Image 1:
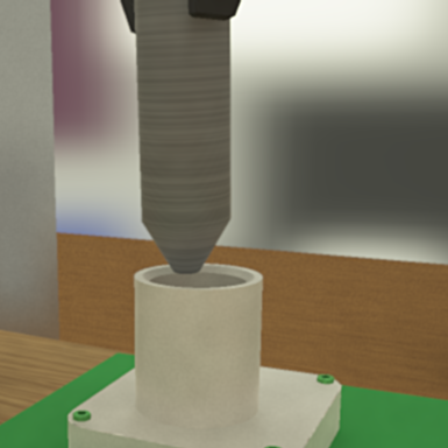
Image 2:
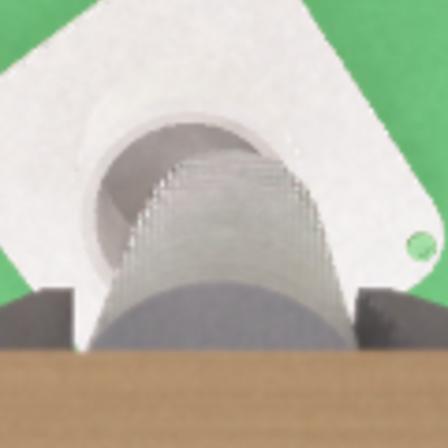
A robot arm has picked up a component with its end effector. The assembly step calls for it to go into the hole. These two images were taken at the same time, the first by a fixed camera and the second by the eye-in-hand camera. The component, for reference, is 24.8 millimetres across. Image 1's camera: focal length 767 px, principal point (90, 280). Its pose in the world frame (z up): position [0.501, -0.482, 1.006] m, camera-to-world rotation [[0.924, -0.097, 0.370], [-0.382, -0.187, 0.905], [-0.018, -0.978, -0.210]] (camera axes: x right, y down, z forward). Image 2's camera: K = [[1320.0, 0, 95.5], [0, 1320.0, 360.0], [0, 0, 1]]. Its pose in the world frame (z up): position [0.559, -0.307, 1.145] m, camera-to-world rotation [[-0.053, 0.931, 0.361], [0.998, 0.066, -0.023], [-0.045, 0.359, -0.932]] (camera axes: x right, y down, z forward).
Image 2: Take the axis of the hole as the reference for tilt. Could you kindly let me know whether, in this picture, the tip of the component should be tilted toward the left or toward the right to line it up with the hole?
The tip should be tilted toward the left.
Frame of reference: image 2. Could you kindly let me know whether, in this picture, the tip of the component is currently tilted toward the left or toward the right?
The tip is tilted toward the right.
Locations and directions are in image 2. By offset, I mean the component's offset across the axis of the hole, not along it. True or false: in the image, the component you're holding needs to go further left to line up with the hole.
True
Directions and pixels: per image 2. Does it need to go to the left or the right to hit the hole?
left
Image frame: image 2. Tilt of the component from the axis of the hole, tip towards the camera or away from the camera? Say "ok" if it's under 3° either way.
away
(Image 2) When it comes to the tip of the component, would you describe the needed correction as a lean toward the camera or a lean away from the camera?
Toward
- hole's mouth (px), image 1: (197, 275)
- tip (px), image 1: (186, 270)
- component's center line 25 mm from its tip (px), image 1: (185, 183)
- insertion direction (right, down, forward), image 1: [0.02, 0.98, 0.21]
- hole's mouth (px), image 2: (189, 220)
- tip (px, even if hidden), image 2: (230, 222)
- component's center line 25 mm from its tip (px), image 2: (228, 261)
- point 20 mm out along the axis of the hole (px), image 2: (192, 261)
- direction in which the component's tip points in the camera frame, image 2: [0.11, -0.29, 0.95]
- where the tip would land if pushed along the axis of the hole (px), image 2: (230, 221)
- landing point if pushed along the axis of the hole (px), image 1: (186, 272)
